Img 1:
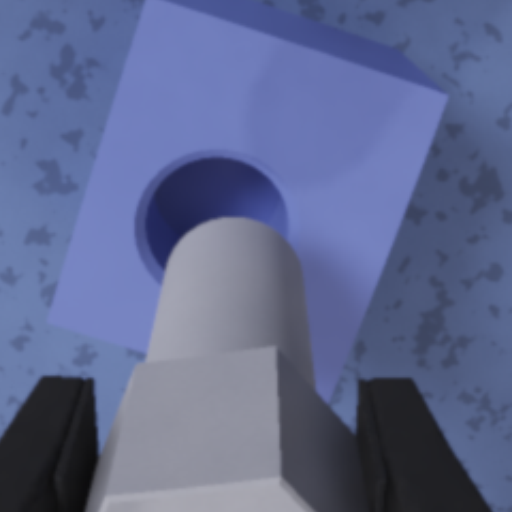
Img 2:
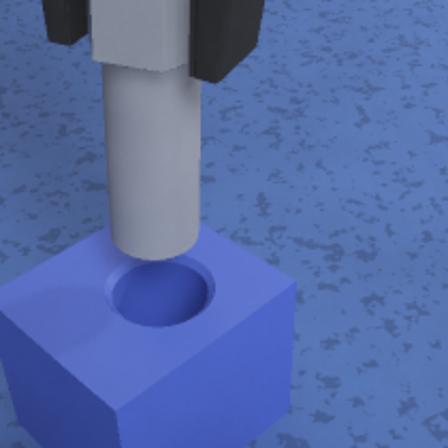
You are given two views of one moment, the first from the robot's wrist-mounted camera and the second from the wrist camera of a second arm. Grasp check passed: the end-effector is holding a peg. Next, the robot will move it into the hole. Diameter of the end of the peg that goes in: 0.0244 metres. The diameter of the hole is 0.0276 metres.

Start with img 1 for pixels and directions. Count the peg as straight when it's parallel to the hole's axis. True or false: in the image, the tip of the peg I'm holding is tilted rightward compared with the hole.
True

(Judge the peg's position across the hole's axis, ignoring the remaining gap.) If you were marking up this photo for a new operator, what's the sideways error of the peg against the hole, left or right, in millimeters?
Right, 3.0 mm

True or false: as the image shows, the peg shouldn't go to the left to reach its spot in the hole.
False

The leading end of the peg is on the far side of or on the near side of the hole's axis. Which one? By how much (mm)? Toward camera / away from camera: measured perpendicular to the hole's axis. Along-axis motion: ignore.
4.4 mm to the far side
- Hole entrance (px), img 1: [217, 229]
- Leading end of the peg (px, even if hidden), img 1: [234, 278]
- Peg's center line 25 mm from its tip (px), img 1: [231, 338]
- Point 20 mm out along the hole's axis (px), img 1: [217, 266]
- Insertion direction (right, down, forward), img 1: [-0.04, -0.20, 0.98]
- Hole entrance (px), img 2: [159, 287]
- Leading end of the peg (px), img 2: [154, 236]
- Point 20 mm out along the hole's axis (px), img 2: [155, 232]
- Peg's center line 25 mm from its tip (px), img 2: [153, 162]
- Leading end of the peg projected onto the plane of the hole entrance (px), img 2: [157, 275]
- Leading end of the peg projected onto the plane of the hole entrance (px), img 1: [233, 251]
